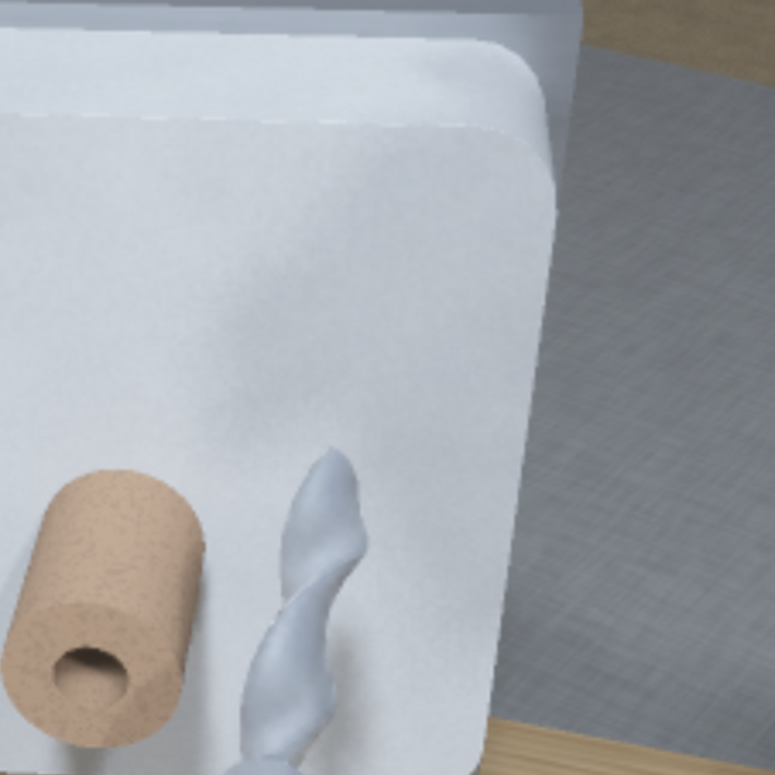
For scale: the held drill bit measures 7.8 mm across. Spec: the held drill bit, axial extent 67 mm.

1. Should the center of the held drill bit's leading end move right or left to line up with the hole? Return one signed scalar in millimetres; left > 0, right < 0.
+20.8
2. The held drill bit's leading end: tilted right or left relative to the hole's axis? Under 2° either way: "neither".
Right
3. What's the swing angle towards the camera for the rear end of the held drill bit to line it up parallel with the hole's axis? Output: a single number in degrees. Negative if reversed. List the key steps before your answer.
If it were straight, the held drill bit would be seen about 31° from end-on
It's seen about 40° from end-on
Its rear end leans 40 - 31 = 9° farther from the camera, so its leading end points closer to the camera
So: +9
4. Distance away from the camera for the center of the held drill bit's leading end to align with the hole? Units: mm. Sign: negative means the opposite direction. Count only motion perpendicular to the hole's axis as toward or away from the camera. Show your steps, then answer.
Leading end at [338, 482], hole at [90, 678]
Gap along the axis ≈ 5.4 mm
Pushed straight in, it lands at [341, 451]
Its miss has a component of 265.1 px closer to the camera
Scale that way ≈ 8.38 px/mm
Offset = 265.1 / 8.38 = 31.6 mm
So: +31.6
